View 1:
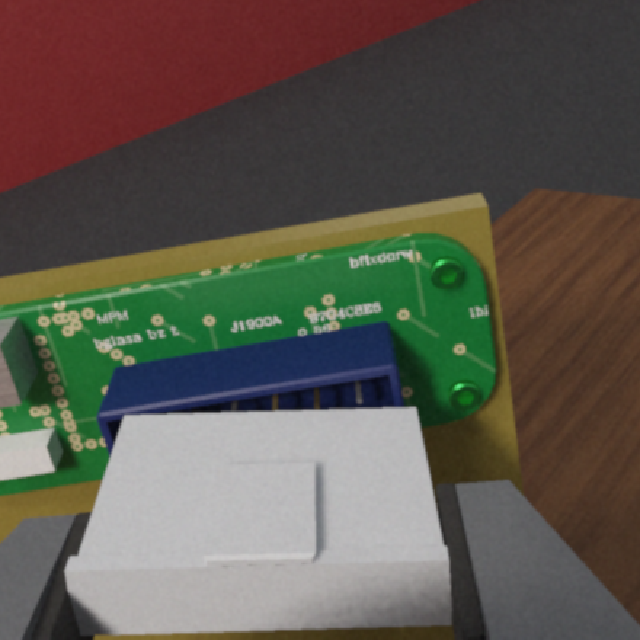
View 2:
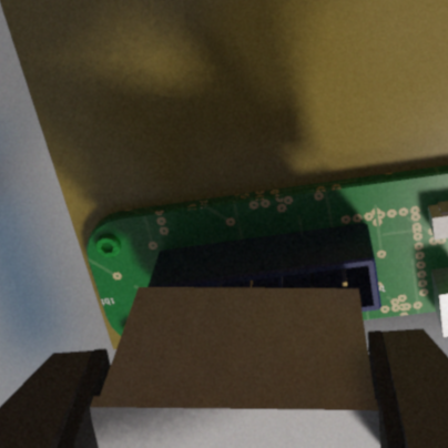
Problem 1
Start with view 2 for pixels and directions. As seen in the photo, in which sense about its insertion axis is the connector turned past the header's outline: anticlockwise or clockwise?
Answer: clockwise
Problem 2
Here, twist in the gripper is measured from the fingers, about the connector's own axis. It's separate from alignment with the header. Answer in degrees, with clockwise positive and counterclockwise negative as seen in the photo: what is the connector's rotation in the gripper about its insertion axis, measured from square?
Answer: +5°
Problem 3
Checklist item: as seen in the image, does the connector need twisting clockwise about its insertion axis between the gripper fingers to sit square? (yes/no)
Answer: No
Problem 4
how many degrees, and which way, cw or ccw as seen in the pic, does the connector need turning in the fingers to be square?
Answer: 5° ccw
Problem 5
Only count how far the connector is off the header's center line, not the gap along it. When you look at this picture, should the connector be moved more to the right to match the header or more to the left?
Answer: right
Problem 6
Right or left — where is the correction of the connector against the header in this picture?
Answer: Right
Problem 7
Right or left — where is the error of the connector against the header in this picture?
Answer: Left
